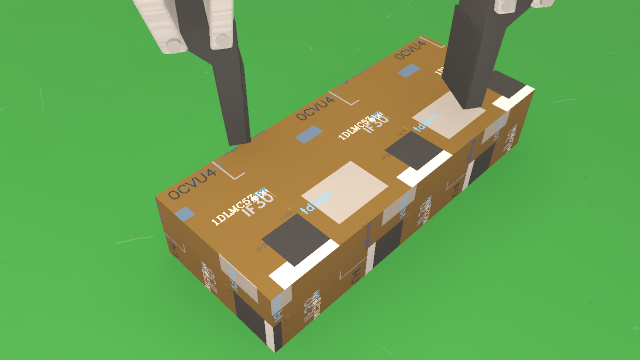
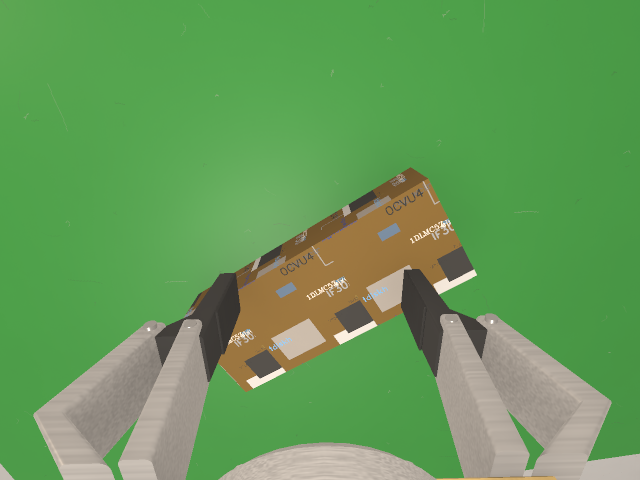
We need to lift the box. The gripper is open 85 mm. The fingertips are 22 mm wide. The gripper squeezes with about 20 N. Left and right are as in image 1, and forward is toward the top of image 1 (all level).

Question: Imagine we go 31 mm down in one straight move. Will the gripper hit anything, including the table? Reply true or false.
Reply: true
